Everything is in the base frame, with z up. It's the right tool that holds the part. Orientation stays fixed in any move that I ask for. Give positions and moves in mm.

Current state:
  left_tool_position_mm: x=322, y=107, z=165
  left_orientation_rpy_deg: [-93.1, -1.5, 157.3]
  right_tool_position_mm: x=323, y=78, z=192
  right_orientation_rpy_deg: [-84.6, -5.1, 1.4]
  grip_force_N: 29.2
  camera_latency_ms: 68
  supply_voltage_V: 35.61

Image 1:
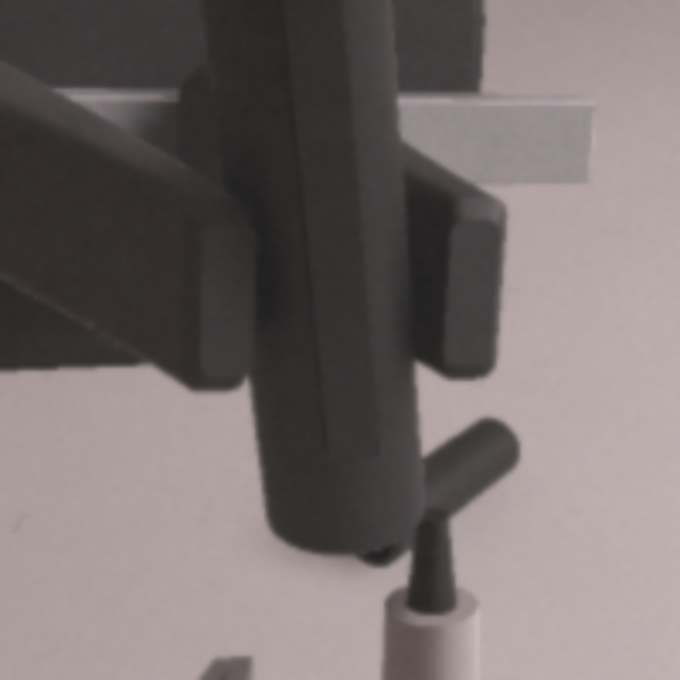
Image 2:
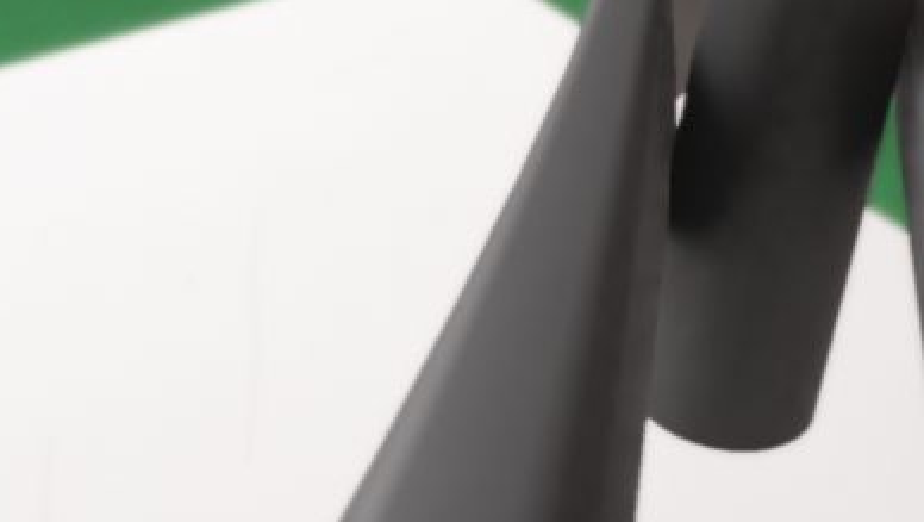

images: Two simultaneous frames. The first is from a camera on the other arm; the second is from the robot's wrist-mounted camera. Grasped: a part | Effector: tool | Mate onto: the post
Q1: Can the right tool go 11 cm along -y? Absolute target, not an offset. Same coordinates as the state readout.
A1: x=323, y=-32, z=192
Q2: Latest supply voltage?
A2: 35.61 V
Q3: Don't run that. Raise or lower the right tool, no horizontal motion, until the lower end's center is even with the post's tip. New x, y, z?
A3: x=323, y=78, z=189
